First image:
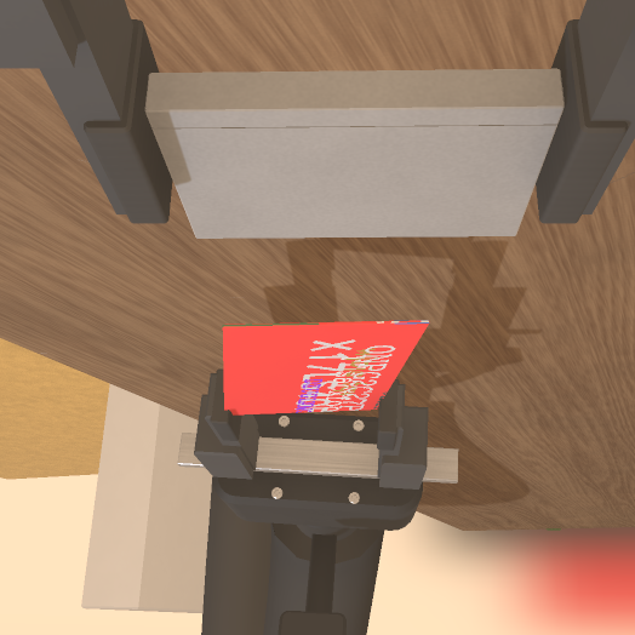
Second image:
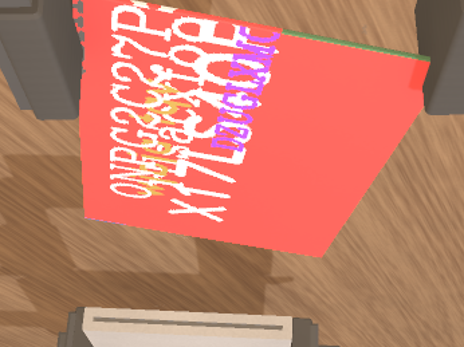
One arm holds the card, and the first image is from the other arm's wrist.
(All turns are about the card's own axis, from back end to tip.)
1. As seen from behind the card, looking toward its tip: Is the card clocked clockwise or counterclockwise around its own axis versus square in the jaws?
Clockwise
